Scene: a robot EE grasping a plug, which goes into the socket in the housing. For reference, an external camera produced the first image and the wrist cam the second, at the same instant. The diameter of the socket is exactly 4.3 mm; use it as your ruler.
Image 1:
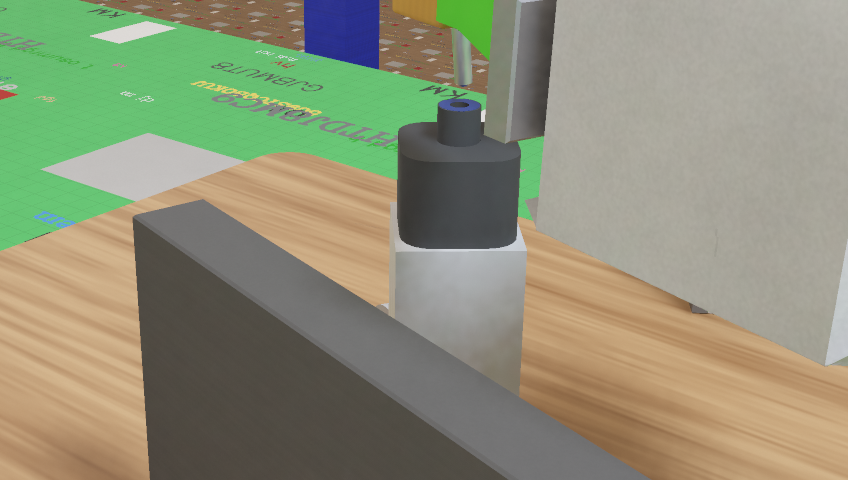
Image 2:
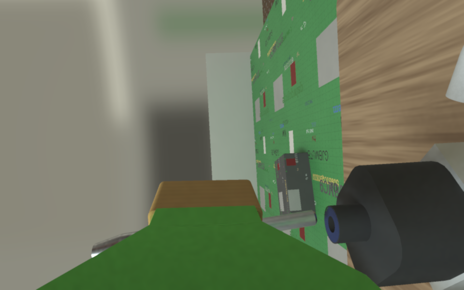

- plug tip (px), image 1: [463, 84]
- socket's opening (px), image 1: [459, 104]
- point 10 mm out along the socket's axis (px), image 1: [460, 60]
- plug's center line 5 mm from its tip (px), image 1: [462, 63]
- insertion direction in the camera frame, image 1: [-0.02, 0.92, 0.39]
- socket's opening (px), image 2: [331, 224]
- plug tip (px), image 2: [315, 217]
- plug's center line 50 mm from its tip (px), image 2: [125, 248]
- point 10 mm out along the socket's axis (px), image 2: [294, 227]
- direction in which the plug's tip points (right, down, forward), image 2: [0.99, -0.15, 0.04]
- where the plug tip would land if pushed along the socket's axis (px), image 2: [330, 216]
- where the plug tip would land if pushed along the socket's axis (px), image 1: [463, 102]

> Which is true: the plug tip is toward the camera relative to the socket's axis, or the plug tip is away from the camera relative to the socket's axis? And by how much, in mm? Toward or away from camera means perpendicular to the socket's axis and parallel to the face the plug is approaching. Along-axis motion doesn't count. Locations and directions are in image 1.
away, 2.0 mm

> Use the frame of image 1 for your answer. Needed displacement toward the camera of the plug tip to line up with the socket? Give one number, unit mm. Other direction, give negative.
2.0

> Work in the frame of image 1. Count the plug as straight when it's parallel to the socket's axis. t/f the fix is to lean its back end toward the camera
false

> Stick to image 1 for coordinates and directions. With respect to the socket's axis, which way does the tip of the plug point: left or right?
right

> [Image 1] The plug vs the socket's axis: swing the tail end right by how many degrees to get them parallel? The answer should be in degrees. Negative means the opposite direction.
5

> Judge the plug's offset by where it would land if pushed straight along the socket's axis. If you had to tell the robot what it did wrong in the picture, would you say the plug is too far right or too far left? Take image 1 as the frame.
I'd say it's too far right.
